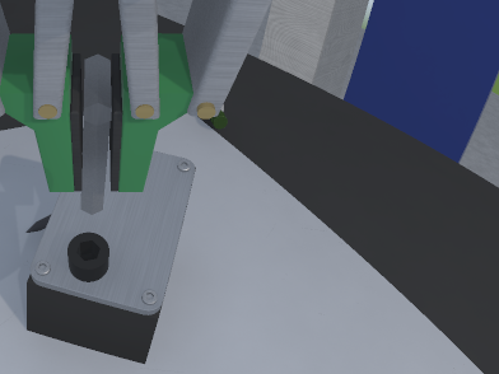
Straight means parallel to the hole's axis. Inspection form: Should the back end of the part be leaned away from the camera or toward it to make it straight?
The back end should be leaned 3° toward the camera.
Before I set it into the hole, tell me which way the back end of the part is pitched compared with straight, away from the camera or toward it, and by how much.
Away from the camera by 3°
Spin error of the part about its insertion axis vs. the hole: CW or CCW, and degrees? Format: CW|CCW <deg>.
CCW 17
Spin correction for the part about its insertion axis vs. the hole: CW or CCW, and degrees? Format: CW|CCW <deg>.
CW 17
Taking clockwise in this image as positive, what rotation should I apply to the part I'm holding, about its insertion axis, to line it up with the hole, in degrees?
+17°
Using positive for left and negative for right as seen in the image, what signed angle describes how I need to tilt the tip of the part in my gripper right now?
-2°
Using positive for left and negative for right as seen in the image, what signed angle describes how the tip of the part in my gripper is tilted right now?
2°
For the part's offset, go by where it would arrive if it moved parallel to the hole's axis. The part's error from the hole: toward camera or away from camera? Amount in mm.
Away from camera, 6 mm.
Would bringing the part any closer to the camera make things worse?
No
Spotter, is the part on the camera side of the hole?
No
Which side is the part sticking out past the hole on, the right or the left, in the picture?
right
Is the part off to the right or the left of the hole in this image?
The right
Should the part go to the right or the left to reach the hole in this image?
The left
